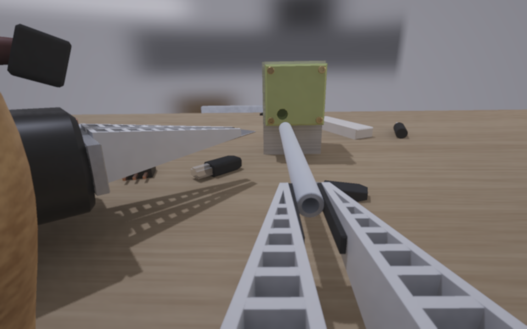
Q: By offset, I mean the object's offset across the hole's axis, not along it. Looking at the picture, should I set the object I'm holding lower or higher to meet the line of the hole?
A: higher
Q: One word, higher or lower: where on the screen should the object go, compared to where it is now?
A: higher
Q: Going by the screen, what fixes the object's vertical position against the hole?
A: Bring it higher
